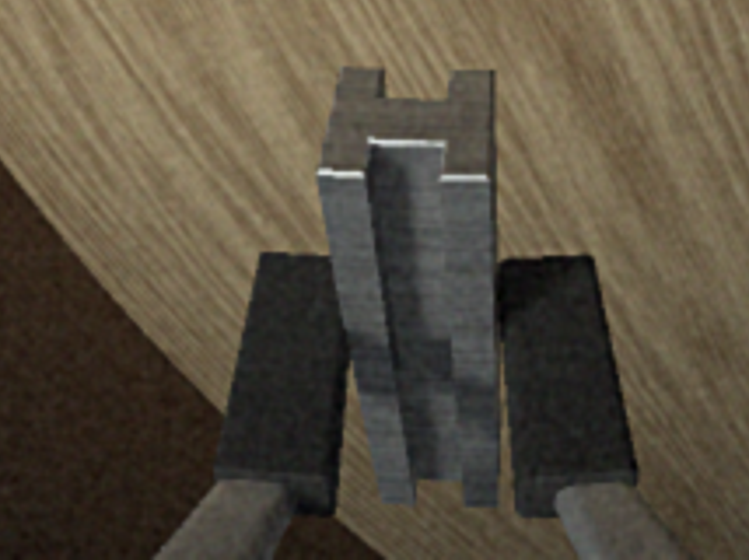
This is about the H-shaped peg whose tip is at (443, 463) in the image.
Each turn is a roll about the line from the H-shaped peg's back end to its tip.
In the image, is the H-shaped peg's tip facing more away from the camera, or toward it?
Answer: Away
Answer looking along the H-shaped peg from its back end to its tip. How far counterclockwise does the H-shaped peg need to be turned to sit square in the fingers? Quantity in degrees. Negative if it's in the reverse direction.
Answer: 4.2
